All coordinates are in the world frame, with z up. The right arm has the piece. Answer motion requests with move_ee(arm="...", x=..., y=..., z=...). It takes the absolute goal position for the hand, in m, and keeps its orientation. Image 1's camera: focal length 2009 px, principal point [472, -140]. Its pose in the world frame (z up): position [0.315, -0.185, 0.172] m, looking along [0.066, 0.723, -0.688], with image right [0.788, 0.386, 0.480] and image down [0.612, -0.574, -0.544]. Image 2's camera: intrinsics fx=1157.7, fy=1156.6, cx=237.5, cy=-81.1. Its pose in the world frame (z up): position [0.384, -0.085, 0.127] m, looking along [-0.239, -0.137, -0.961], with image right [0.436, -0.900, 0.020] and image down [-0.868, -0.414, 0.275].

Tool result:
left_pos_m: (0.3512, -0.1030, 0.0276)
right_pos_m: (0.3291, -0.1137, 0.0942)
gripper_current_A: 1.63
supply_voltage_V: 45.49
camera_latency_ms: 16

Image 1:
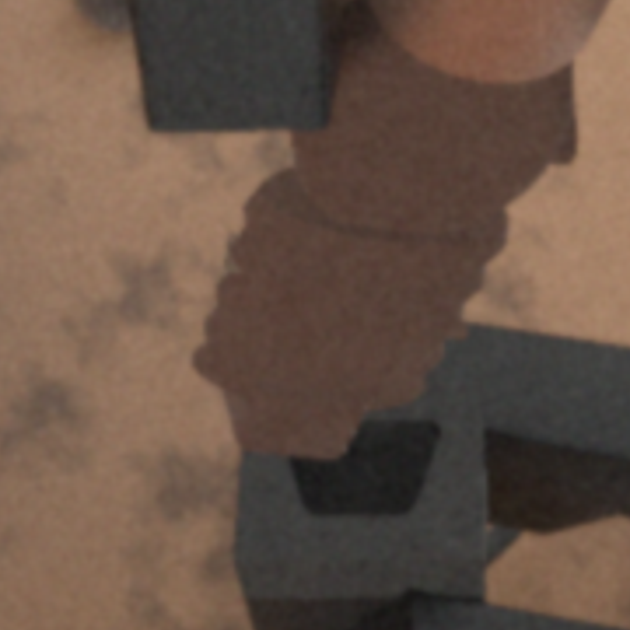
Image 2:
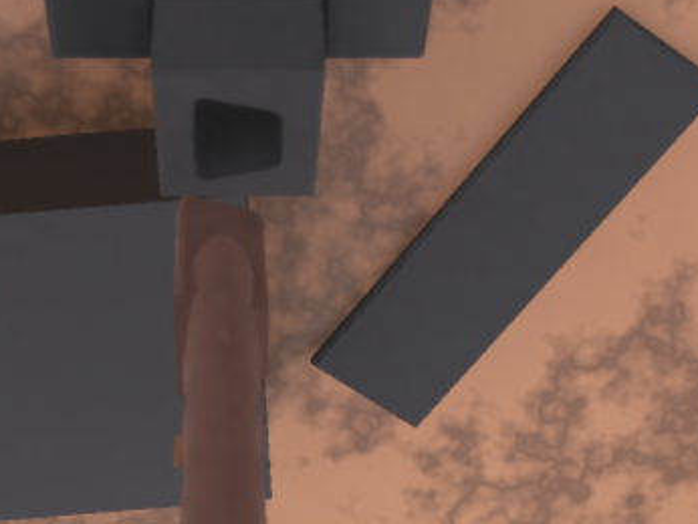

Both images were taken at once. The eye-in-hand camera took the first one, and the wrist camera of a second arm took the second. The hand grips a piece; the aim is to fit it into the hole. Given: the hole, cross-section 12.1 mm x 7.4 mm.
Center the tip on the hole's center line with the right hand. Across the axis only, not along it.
move_ee(arm="right", x=0.3333, y=-0.1131, z=0.0965)
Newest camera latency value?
16 ms
